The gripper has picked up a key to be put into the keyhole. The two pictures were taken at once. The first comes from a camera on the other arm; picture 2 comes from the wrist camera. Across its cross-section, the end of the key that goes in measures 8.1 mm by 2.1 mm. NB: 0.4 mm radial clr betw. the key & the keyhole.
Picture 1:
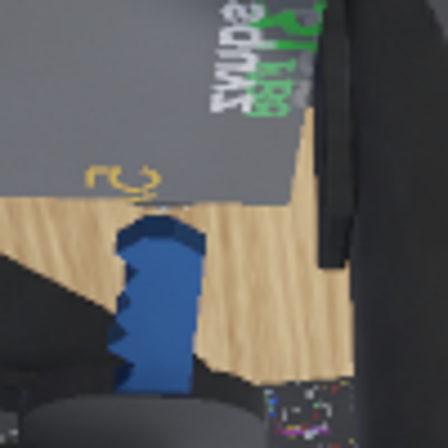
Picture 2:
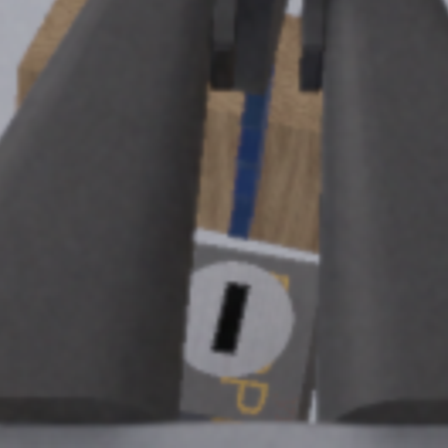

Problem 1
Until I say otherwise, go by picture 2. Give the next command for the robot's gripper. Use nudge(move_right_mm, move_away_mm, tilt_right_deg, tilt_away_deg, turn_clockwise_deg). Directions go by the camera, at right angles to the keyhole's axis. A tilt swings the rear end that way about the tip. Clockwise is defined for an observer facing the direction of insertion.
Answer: nudge(0.1, -0.2, 0, 0, 0)
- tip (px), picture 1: [159, 227]
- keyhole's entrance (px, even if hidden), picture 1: [165, 126]
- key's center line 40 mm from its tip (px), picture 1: [143, 419]
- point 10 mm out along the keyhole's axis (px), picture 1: [160, 188]
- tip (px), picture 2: [241, 226]
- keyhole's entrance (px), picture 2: [230, 317]
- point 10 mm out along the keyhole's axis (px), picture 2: [237, 265]
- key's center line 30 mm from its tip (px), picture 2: [264, 37]
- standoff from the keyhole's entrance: 16.6 mm
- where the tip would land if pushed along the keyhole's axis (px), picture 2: [230, 316]
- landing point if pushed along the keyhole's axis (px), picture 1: [167, 127]

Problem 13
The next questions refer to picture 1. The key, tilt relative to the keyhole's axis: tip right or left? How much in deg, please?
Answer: 0°
